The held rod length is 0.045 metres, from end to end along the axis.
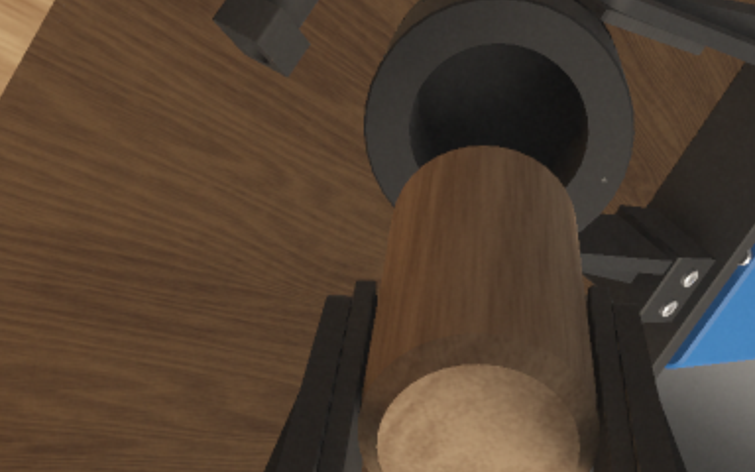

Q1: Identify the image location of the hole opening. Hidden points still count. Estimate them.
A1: [498, 131]
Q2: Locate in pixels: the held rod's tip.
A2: [484, 222]
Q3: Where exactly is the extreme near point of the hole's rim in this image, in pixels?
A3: [505, 43]
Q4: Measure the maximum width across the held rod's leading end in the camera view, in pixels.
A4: 150
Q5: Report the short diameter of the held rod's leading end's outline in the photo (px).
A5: 132
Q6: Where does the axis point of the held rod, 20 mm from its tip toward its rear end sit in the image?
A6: [482, 306]
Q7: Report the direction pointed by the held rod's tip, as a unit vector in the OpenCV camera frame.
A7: [0.01, -0.46, 0.89]
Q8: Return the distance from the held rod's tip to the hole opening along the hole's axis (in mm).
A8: 25.5
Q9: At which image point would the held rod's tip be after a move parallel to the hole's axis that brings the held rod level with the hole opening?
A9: [489, 160]
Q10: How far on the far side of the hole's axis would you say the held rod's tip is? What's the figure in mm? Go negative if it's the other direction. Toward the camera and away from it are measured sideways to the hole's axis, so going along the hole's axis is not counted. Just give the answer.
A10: 4.4
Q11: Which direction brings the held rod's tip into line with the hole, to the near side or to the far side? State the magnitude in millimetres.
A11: 4.4 mm to the near side
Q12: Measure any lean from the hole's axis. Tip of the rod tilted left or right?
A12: Left
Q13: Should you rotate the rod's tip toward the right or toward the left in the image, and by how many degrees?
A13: Toward the right, 2°
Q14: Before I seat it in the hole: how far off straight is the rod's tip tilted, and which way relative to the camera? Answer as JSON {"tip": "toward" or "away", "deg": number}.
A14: {"tip": "toward", "deg": 7}
